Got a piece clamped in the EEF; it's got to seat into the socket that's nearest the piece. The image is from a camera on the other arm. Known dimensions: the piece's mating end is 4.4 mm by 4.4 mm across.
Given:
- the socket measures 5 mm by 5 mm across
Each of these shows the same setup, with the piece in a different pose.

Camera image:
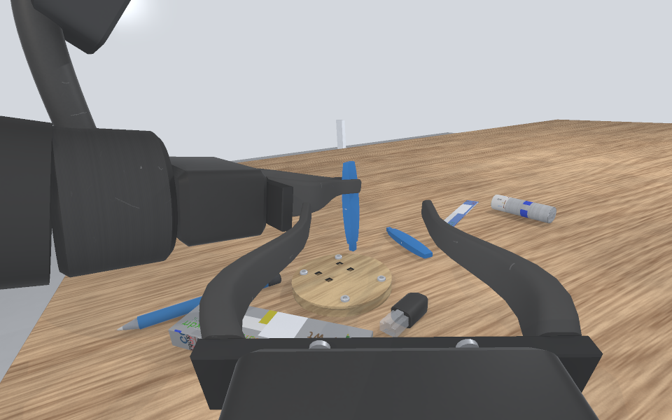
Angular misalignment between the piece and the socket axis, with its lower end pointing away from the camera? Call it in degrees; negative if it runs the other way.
0
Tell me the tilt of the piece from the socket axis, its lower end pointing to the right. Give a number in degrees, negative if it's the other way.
0
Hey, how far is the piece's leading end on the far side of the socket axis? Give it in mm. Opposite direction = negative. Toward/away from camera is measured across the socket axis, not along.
+0.4
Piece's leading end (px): [352, 250]
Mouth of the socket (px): [350, 269]
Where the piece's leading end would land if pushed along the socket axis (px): [353, 269]
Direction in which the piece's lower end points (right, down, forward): [0.06, 0.94, 0.33]

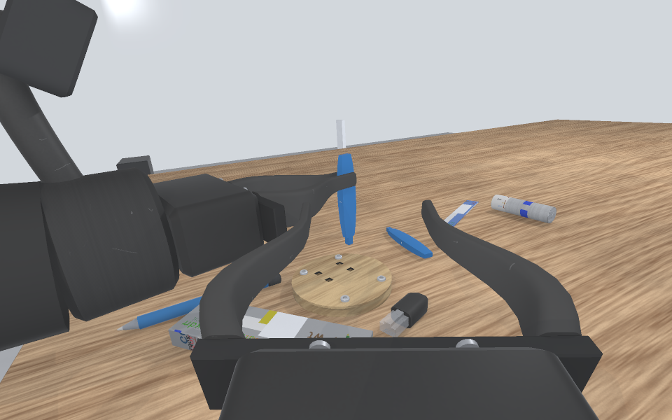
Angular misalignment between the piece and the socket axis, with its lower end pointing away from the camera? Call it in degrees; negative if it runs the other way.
0
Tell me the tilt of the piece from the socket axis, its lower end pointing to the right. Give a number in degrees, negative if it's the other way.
0
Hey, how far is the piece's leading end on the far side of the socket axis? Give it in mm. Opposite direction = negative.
0.0
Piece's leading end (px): [349, 243]
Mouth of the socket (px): [350, 269]
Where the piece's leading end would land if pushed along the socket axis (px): [350, 269]
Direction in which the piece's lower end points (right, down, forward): [0.06, 0.94, 0.33]

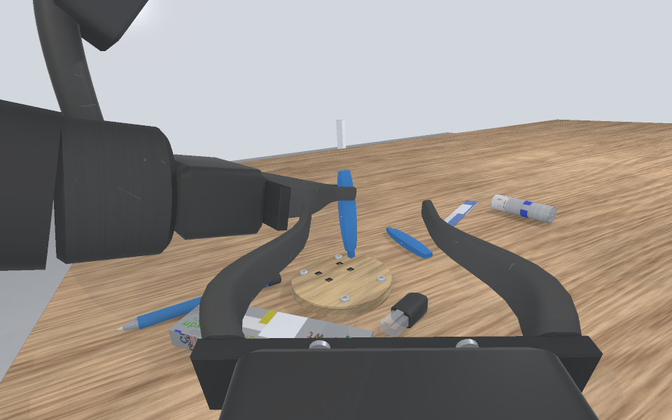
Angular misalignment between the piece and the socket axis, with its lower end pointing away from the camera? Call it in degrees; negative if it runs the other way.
-2
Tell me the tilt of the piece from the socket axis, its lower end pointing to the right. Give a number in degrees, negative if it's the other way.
+2
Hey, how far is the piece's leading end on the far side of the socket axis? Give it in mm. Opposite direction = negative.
+1.9
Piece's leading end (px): [351, 257]
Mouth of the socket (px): [350, 269]
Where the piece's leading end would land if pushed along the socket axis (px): [351, 268]
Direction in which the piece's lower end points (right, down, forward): [0.09, 0.95, 0.29]

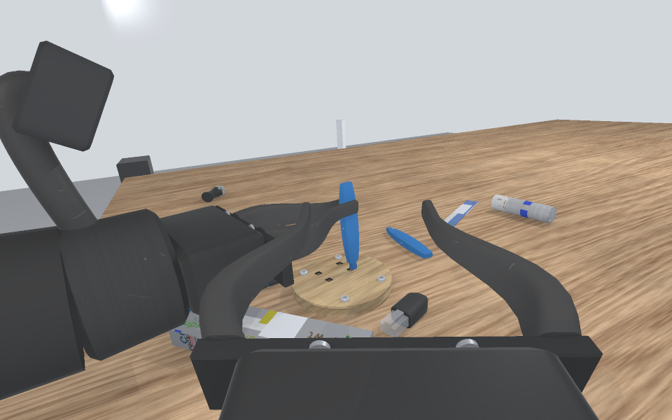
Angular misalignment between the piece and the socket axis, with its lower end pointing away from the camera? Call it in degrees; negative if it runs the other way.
-2
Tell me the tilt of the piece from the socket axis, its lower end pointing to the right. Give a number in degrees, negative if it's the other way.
+2
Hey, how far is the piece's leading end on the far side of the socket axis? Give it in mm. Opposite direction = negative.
-2.5
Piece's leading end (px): [353, 268]
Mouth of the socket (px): [350, 269]
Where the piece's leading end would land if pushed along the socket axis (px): [353, 270]
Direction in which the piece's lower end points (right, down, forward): [0.09, 0.95, 0.29]

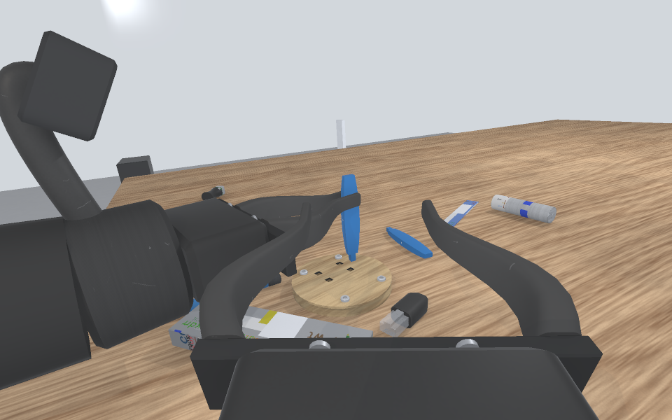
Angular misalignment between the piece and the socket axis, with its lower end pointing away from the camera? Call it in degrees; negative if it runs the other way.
0
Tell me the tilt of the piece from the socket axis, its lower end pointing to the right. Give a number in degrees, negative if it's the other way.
0
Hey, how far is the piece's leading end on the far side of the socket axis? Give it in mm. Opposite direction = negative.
+2.6
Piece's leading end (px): [352, 260]
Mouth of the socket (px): [350, 269]
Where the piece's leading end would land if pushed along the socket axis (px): [352, 267]
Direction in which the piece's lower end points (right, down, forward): [0.06, 0.94, 0.33]

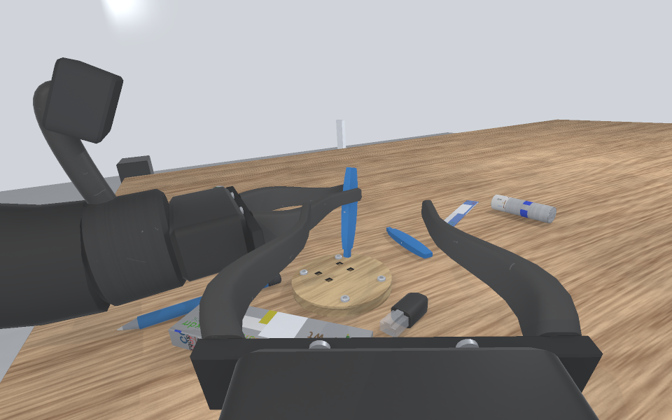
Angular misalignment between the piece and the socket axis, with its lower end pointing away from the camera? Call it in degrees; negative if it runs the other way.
-13
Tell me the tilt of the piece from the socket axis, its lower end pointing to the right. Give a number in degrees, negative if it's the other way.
-6
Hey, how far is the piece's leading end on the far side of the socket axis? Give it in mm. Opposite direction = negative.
-1.6
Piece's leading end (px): [347, 257]
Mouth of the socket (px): [350, 269]
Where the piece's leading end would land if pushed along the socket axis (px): [347, 270]
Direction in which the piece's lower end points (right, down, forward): [-0.04, 0.99, 0.10]

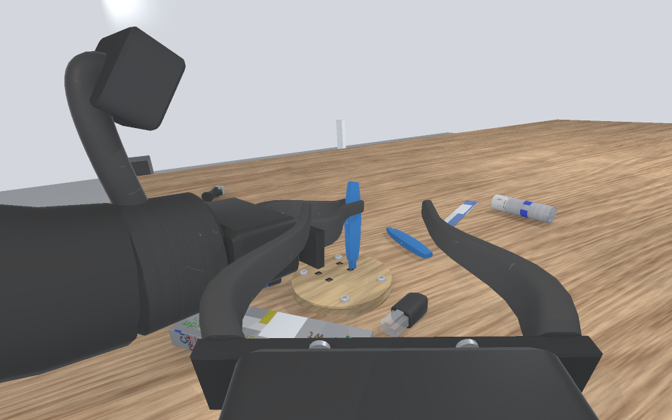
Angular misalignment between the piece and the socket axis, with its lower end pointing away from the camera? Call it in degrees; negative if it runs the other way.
-25
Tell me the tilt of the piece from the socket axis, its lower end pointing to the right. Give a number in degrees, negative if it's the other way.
-3
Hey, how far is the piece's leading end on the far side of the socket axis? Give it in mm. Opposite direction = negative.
-2.0
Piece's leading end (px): [352, 268]
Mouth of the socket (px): [350, 269]
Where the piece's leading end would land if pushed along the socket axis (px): [352, 270]
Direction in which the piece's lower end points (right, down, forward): [-0.02, 0.99, -0.11]

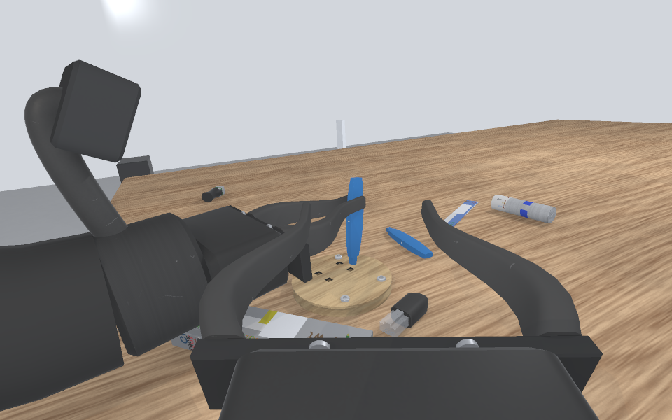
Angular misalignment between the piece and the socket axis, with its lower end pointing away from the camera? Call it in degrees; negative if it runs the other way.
-8
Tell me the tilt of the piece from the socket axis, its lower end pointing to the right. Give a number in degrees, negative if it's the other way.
-5
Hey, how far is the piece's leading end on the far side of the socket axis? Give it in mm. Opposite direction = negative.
+2.8
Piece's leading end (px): [352, 264]
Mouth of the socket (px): [350, 269]
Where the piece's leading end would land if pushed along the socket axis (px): [353, 267]
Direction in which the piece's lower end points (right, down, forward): [-0.03, 0.98, 0.19]
